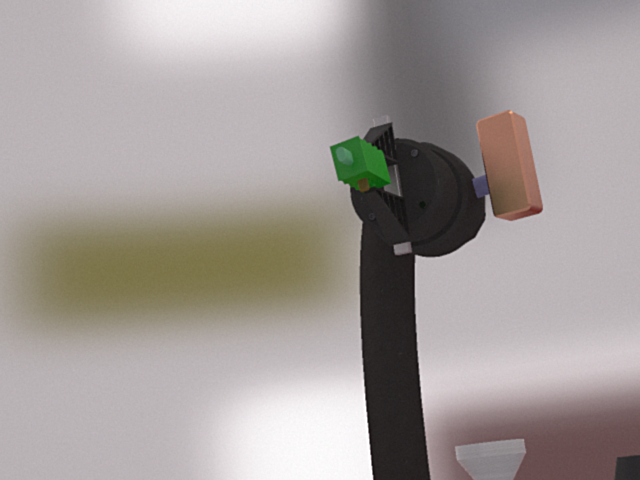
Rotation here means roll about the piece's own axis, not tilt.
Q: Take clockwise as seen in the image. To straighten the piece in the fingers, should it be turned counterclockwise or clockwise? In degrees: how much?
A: Clockwise, 6°

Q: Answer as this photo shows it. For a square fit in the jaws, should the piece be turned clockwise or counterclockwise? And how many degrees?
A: Clockwise, 6°

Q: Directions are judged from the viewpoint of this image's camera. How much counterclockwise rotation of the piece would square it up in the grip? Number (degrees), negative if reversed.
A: -6
